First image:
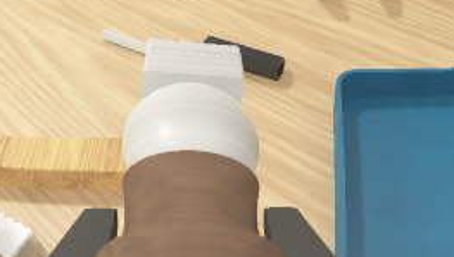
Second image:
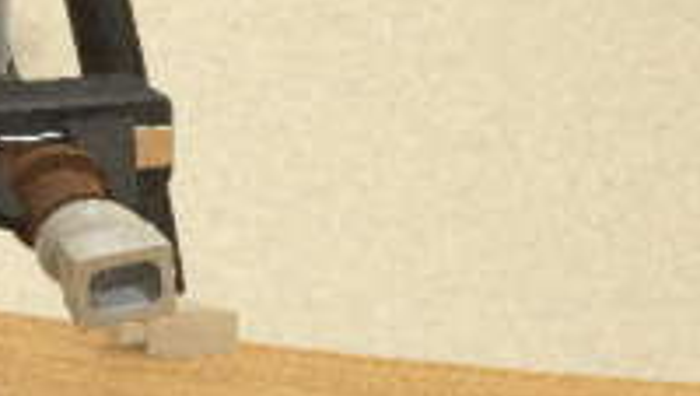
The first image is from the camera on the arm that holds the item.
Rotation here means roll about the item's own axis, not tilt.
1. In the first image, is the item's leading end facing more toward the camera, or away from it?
Away
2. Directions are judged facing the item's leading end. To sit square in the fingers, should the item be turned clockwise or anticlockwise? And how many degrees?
5.4° clockwise
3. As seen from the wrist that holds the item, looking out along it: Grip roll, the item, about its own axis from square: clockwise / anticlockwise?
Clockwise
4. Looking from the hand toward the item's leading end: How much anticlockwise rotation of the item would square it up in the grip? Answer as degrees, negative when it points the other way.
5.4
